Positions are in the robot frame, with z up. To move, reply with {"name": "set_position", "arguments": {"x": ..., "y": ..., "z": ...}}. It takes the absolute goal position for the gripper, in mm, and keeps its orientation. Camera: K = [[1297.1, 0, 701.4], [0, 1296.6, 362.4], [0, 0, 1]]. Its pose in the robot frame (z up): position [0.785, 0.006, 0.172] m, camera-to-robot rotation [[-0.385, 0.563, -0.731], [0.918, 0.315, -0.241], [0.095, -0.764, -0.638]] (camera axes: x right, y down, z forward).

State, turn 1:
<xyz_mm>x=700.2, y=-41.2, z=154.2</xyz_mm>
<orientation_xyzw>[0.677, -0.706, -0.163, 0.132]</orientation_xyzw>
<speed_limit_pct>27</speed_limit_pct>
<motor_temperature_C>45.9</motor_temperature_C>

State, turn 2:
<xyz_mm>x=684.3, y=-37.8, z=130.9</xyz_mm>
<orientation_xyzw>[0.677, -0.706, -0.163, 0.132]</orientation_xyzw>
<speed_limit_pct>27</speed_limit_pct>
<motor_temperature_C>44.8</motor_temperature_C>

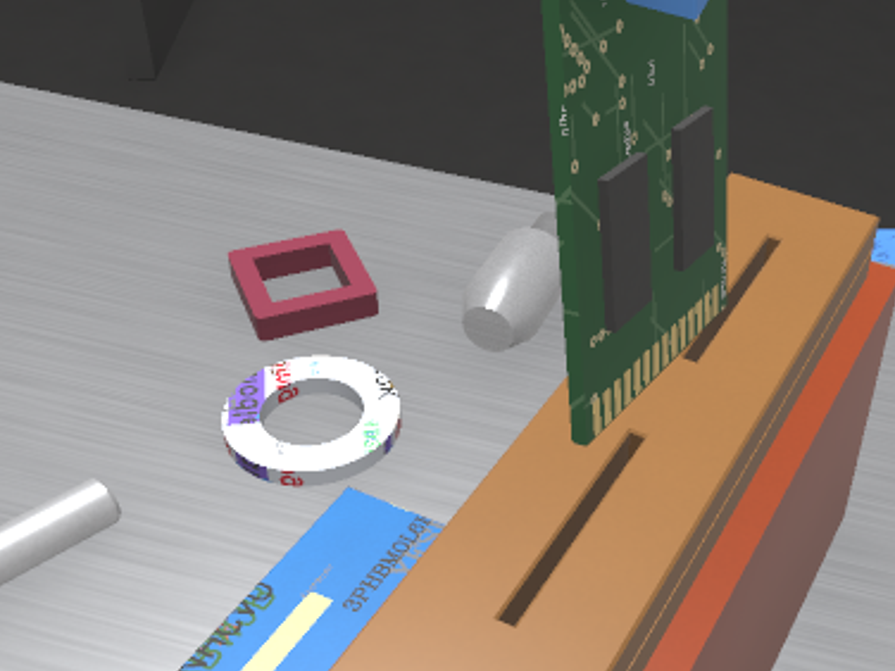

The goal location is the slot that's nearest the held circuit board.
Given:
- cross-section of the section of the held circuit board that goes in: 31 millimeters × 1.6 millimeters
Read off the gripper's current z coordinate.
130.9 mm
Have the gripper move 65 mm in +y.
{"name": "set_position", "arguments": {"x": 684.3, "y": 27.2, "z": 130.9}}
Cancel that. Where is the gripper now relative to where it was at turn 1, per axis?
x=-15.9, y=3.4, z=-23.3
